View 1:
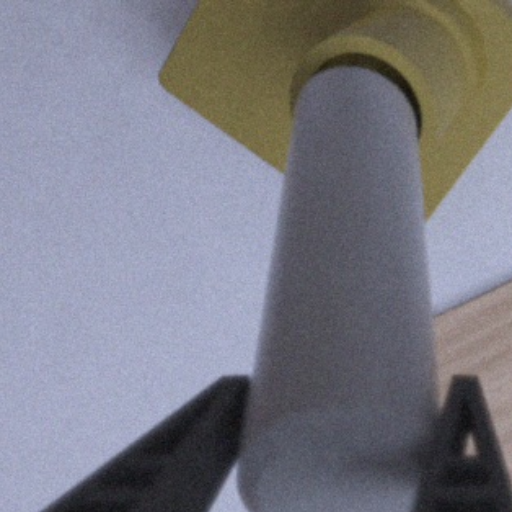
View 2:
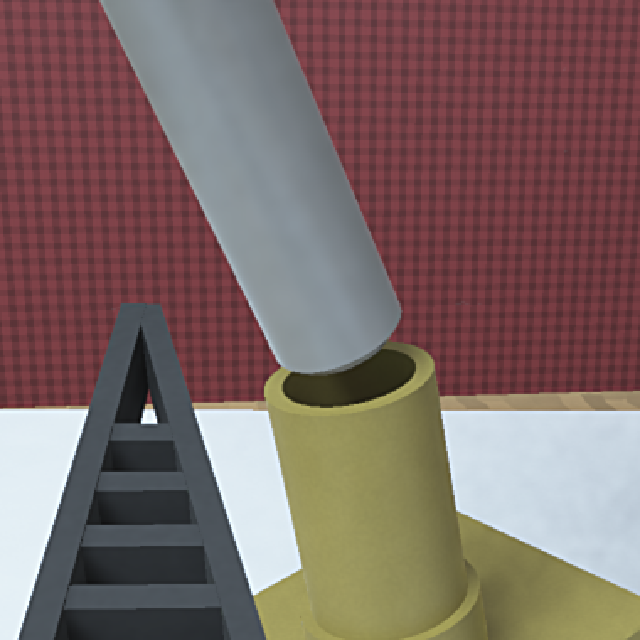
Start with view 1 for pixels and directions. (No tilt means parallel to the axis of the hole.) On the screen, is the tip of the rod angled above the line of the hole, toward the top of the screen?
Yes
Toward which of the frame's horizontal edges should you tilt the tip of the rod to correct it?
Toward the bottom edge
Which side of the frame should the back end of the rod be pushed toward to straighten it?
Left
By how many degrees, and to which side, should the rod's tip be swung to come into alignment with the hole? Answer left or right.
11 degrees, right
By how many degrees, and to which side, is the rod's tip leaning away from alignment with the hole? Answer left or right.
11 degrees, left
